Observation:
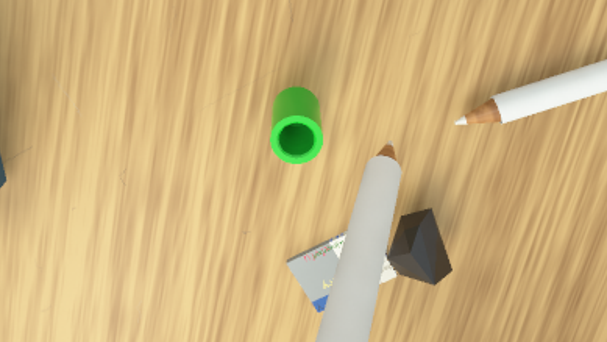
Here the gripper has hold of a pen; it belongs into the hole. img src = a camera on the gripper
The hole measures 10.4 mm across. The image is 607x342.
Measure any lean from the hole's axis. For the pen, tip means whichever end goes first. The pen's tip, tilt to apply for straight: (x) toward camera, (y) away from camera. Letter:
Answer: y
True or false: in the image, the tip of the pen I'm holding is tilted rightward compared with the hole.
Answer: True
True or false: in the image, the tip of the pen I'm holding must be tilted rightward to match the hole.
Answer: False
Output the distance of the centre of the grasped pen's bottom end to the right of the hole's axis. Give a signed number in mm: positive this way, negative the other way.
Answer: 26.0
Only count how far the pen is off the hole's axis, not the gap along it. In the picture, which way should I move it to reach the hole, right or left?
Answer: left
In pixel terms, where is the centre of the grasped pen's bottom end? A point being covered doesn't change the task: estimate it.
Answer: (390, 141)
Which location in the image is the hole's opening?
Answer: (296, 140)
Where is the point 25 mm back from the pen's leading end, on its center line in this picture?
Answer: (376, 198)
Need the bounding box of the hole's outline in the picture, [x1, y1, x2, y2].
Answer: [278, 123, 314, 156]
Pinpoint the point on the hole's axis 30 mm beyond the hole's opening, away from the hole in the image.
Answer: (297, 192)
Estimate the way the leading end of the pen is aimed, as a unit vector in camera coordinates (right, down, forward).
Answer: [0.24, -0.43, 0.87]
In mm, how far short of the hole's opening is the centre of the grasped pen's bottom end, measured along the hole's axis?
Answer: 9.7 mm
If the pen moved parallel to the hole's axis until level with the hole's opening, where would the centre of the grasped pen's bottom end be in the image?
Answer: (385, 127)
